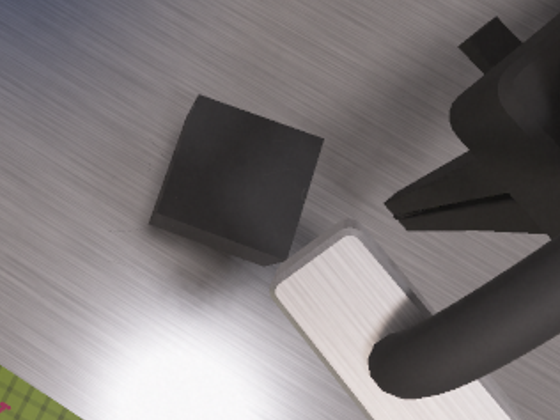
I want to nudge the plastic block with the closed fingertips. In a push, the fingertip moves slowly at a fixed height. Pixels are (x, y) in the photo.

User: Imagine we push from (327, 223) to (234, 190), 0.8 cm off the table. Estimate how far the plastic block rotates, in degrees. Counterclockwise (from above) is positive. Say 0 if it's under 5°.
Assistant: 0
